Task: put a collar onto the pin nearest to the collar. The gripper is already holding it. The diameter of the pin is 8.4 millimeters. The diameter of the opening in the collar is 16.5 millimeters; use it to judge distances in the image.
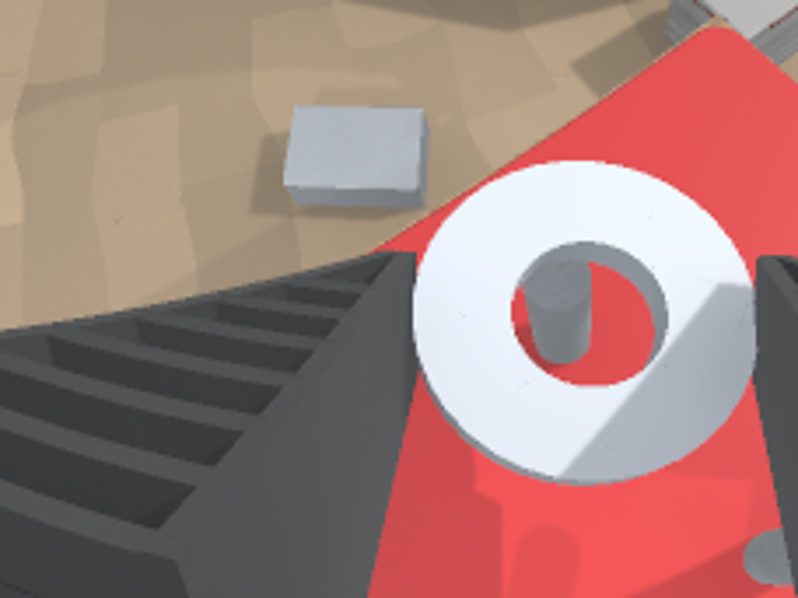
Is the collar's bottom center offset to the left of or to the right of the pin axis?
Right

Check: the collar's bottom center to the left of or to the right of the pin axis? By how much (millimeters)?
Right, 2.4 mm

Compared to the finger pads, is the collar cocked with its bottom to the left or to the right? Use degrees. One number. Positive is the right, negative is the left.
-9.4

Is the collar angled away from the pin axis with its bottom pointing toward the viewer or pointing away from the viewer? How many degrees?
Away, 0.7°

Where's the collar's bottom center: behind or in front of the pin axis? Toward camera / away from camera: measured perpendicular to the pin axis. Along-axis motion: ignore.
In front

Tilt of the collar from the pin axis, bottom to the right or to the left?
Left

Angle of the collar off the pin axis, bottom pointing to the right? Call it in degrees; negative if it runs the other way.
-9.4
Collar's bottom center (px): [580, 328]
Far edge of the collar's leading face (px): [571, 184]
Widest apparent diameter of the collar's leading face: 328 px
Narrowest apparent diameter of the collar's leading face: 298 px
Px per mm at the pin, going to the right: 8.3
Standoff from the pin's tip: 6.2 mm
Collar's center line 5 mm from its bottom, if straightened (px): [580, 316]
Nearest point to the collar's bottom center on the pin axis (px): [554, 261]
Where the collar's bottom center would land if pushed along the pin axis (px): [581, 341]
